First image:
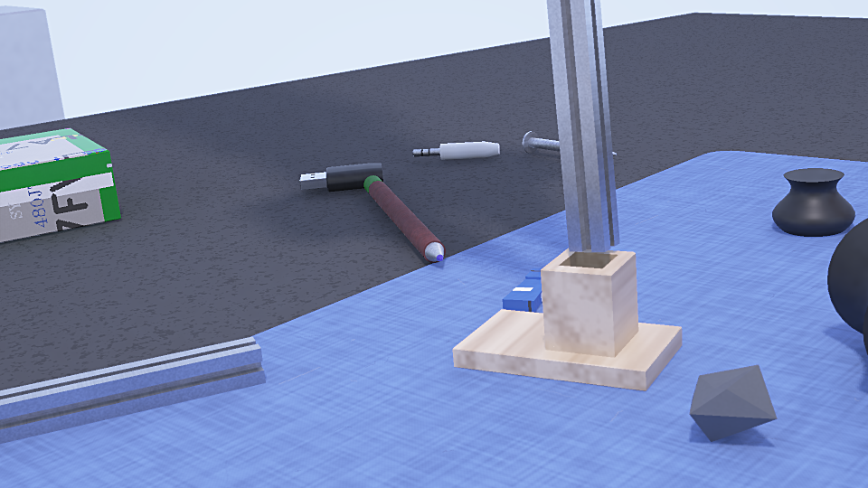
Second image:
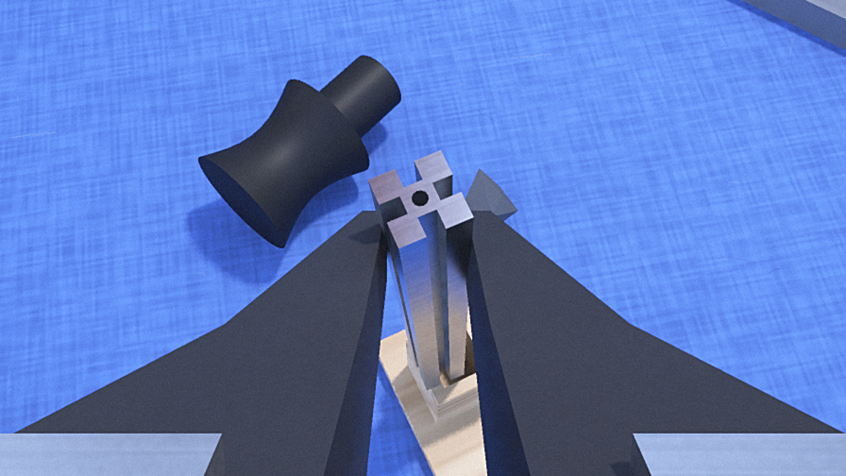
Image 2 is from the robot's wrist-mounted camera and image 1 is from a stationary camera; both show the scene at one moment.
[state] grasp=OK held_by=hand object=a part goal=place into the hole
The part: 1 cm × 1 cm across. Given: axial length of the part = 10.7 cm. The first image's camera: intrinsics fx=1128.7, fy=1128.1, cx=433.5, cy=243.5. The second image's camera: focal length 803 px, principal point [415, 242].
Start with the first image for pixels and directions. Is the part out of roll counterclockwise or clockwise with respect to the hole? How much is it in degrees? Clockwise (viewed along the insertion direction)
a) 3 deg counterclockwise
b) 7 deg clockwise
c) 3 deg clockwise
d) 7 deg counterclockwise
c

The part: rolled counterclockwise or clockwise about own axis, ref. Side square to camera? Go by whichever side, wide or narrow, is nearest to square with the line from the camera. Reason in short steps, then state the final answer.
Across its lower end, its midline runs from [577, 247] to [612, 247]
Square to the camera, that would run from [575, 249] to [614, 245]
So it's rolled about 24° clockwise
Answer: clockwise

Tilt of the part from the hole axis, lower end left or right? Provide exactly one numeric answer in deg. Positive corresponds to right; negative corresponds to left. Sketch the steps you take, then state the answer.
Lower end at [594, 247]
50 mm back along its center line: [578, 53]
If it were straight, that would be at [585, 54]
The difference has a component of 7.1 px left
At about 4.06 px/mm, that's 7.1 / 4.06 = 1.7 mm
Its upper end leans asin(1.7 / 50) = 2° that way, so its lower end points right
Answer: 2

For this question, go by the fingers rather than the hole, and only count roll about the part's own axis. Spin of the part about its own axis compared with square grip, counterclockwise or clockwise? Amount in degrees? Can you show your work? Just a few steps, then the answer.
Across its lower end, its midline runs from [577, 247] to [612, 247]
Square in the fingers, that would run from [581, 245] to [608, 249]
So it's rolled about 23° counterclockwise
Answer: 23 deg counterclockwise

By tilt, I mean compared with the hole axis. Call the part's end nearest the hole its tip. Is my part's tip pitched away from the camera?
No.

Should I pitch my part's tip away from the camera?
Yes.

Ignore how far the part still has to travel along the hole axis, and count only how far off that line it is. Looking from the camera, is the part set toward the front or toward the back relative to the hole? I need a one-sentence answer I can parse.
It is set toward the back.

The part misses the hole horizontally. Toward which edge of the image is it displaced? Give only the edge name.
right
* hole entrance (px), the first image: [588, 260]
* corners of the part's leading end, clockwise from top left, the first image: [569, 251], [584, 242], [620, 243], [605, 252]
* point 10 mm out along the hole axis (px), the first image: [586, 222]
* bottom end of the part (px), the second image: [437, 364]
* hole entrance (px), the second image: [455, 357]
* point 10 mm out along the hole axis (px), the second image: [456, 345]
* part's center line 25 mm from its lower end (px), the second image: [435, 342]
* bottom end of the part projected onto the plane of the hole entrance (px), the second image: [437, 366]
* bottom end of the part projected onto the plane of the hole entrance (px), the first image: [595, 254]
